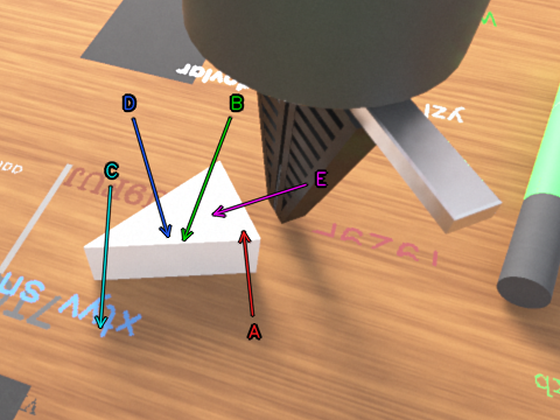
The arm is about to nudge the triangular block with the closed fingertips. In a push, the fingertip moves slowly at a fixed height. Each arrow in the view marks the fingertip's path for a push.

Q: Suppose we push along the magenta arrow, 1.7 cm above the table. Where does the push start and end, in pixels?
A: From (306, 184) to (214, 214)

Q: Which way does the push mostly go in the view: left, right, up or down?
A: left

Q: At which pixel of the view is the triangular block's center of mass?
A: (190, 231)

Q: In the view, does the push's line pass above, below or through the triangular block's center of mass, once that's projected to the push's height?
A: Through it

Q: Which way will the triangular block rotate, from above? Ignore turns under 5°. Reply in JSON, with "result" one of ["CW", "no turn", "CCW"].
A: {"result": "no turn"}
